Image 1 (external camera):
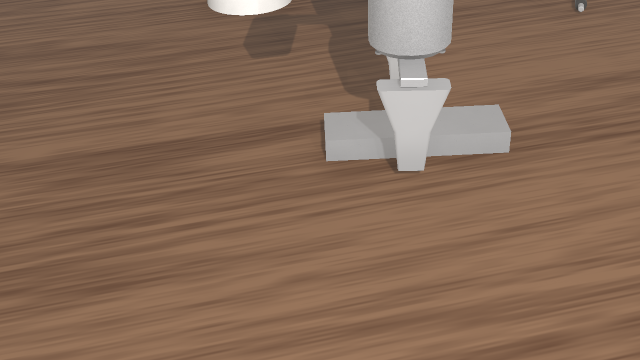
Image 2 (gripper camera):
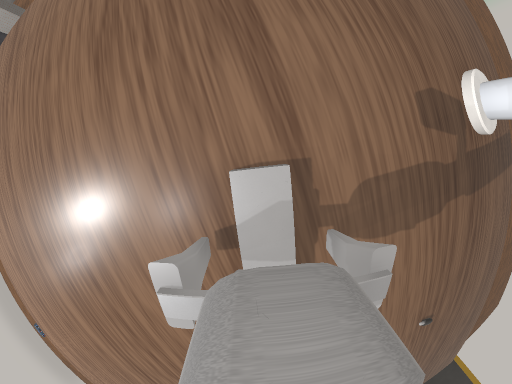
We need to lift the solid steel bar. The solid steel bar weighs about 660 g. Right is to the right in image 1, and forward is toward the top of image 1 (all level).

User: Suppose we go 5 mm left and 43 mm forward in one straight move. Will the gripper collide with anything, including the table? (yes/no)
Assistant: yes
